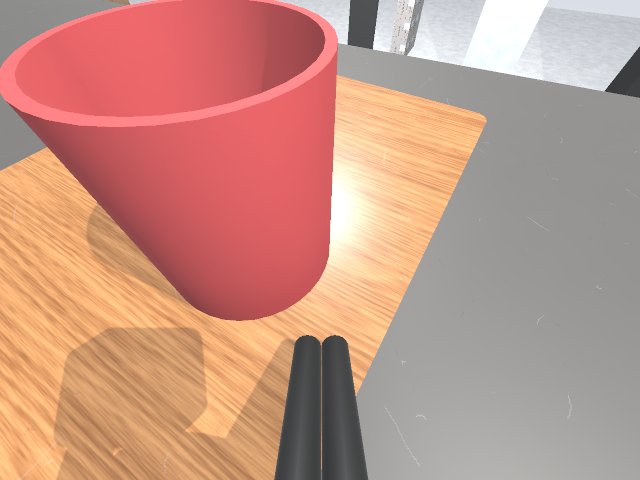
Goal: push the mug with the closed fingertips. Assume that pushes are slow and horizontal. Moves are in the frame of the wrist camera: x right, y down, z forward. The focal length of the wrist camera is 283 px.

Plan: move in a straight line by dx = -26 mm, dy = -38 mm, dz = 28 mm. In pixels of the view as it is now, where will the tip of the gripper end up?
(268, 259)

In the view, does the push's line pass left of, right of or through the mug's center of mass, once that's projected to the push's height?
Through it

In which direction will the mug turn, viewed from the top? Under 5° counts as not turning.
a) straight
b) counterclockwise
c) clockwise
a

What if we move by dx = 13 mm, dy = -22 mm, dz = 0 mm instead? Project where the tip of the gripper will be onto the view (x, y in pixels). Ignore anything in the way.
(354, 302)

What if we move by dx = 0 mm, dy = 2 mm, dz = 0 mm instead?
(322, 362)
